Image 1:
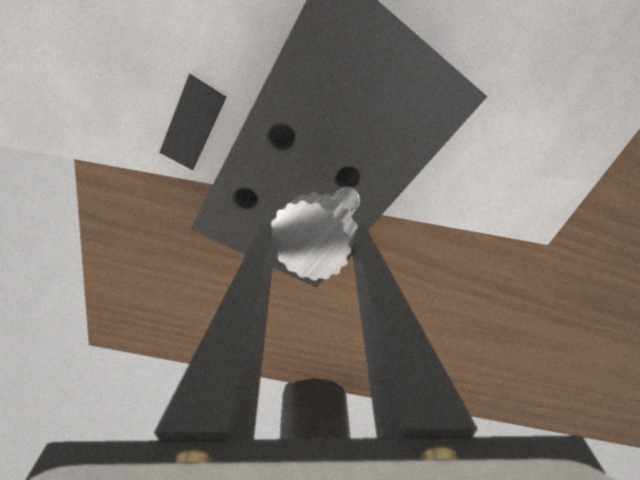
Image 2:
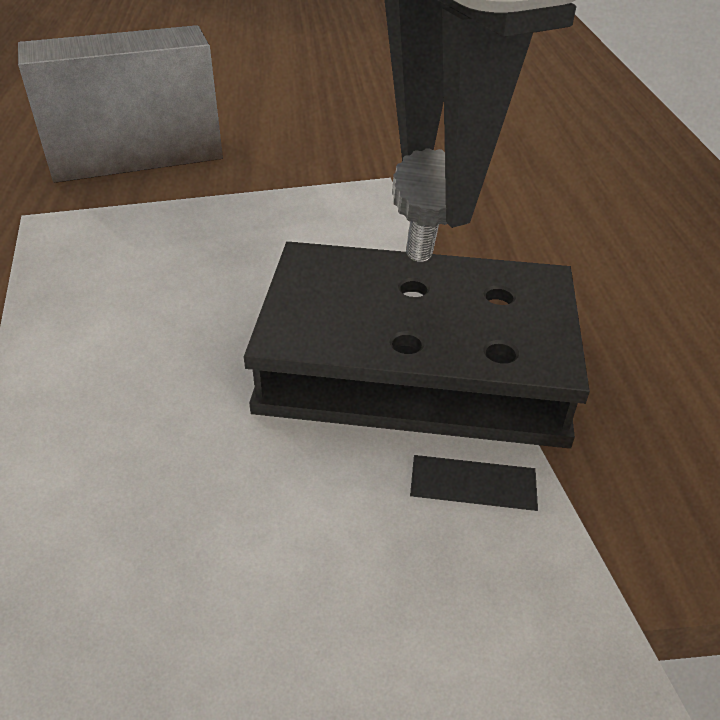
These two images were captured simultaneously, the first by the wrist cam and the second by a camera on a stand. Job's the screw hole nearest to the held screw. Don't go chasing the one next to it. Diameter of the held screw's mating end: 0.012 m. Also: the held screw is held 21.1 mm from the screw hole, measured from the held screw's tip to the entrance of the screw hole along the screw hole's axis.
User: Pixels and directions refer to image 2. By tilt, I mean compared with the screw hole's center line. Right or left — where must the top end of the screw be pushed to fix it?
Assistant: It must be pushed to the left.

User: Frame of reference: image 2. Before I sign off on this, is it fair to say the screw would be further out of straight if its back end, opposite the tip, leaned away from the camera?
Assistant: No

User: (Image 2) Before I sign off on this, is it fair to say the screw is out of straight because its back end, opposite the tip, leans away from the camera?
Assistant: No

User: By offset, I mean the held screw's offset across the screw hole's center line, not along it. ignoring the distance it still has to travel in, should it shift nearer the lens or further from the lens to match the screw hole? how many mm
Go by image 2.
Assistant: further from the lens, 2.2 mm

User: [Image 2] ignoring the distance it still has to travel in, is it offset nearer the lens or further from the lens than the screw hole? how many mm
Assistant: nearer the lens, 2.2 mm

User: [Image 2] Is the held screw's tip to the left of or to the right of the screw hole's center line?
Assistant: Right

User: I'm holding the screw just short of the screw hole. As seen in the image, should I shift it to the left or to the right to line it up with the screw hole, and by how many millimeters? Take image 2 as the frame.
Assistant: To the left, 1.0 mm
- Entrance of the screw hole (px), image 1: [348, 179]
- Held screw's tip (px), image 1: [347, 198]
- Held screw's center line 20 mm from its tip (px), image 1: [334, 213]
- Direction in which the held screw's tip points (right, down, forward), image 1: [0.35, -0.42, 0.84]
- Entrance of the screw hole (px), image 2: [413, 287]
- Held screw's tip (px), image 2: [419, 251]
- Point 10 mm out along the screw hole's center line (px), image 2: [415, 269]
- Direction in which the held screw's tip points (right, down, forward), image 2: [-0.02, 0.41, 0.91]
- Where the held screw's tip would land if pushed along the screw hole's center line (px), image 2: [415, 290]
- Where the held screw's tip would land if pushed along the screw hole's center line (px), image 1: [343, 178]
